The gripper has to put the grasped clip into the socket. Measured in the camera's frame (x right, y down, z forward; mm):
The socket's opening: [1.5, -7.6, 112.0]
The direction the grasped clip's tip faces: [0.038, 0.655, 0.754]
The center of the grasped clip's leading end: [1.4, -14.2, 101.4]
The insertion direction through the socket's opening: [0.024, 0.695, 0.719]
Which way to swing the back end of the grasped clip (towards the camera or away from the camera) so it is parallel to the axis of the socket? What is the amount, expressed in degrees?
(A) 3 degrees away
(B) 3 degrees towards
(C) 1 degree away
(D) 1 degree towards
A
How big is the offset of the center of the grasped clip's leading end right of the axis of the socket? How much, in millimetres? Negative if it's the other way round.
0.2
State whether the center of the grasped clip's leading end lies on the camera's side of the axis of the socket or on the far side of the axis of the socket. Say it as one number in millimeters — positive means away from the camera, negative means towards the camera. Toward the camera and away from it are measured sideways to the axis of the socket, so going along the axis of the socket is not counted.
-2.6
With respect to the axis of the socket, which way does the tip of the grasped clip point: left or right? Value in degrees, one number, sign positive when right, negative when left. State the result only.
1
